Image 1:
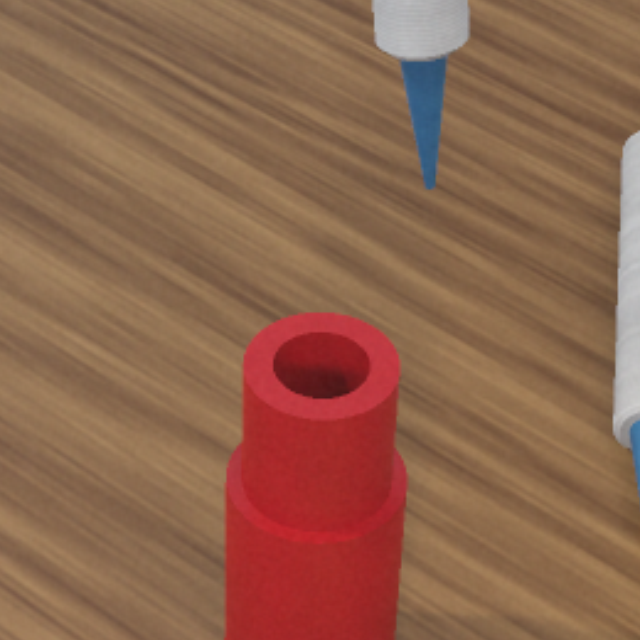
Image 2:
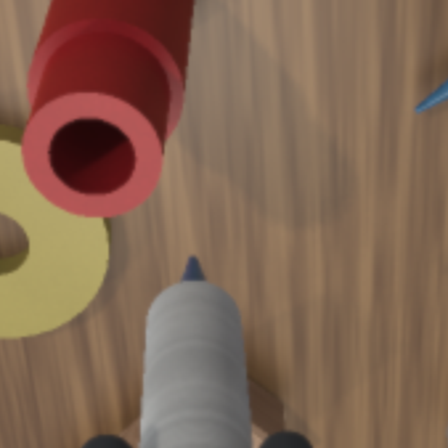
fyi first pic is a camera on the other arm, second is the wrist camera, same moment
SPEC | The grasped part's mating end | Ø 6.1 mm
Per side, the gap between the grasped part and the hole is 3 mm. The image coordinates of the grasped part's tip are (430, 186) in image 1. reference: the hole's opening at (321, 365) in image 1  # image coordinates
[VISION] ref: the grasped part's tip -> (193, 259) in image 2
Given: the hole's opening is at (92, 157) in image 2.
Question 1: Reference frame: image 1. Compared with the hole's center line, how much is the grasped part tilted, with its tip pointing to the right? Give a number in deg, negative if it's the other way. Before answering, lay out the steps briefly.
Tip at (430, 186)
20 mm back along its center line: (422, 34)
If it were straight, that would be at (440, 49)
The difference has a component of 19.4 px to the left
At about 8.71 px/mm, that's 19.4 / 8.71 = 2.2 mm
Its rear end leans asin(2.2 / 20) = 6° that way, so its tip points to the right
Answer: +6
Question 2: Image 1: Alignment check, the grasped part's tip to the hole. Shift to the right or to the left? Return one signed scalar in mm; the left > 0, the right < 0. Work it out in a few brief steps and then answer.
Tip at (430, 186), hole at (321, 365)
Gap along the axis ≈ 21.3 mm
Pushed straight in, it lands at (419, 319)
Its miss has a component of 94.8 px to the right
Scale that way ≈ 8.0 px/mm
Offset = 94.8 / 8.0 = 11.8 mm
Answer: +11.8
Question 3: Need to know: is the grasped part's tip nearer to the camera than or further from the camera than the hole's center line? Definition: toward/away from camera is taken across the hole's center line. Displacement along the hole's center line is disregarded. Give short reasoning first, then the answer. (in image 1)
Image 1: tip at (430, 186), hole at (321, 365)
Image 2: tip at (193, 259), hole at (92, 157)
Let g be the gap along the axis, d the offset away from image 1's camera, and s the offset to the right in image 1
s ≈ 11.8 mm
In image 1 it looks 21.8 mm out along the axis: 0.73 g + 0.68 d - 0.02 s = 21.8
In image 2 it looks 9.7 mm out along the axis: 0.49 g - 0.71 d + 0.5 s = 9.7
Solving: g = 21.4 mm, d = 9.4 mm
Answer: further
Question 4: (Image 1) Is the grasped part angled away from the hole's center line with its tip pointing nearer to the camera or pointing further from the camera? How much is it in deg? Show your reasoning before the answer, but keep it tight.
Tip at (430, 186)
20 mm back along its center line: (422, 34)
If it were straight, that would be at (440, 49)
The difference has a component of 17.1 px further from the camera
At about 5.24 px/mm, that's 17.1 / 5.24 = 3.3 mm
Its rear end leans asin(3.3 / 20) = 9° that way, so its tip points nearer to the camera
Answer: nearer, 9°
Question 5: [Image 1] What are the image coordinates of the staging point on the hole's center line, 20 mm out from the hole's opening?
(327, 240)
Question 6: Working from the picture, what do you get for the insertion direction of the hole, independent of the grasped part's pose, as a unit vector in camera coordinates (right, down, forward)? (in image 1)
[0.01, 0.66, 0.75]
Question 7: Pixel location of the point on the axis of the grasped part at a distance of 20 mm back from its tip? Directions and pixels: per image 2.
(194, 324)
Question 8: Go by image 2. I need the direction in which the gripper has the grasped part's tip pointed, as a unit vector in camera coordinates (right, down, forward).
[-0.05, -0.46, 0.89]
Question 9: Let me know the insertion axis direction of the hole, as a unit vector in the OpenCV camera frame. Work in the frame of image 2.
[0.00, -0.62, 0.78]
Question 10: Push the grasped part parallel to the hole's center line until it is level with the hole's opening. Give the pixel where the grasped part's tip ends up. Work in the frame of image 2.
(199, 177)
